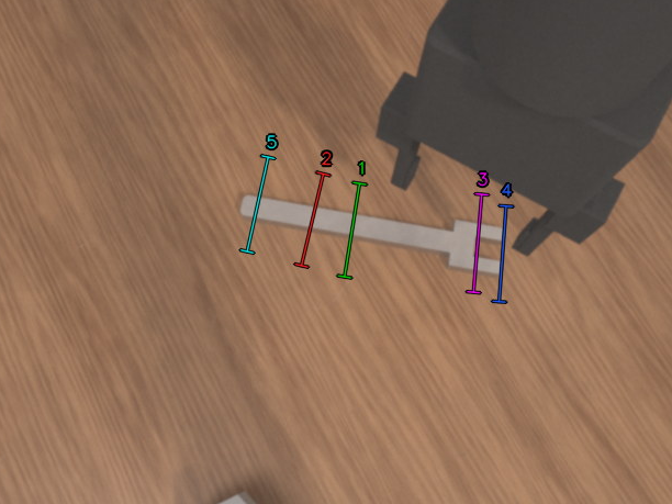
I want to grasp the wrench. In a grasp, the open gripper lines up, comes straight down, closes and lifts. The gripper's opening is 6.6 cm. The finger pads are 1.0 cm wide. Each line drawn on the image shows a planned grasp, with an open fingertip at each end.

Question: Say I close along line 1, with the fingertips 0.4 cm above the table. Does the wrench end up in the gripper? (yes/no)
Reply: yes
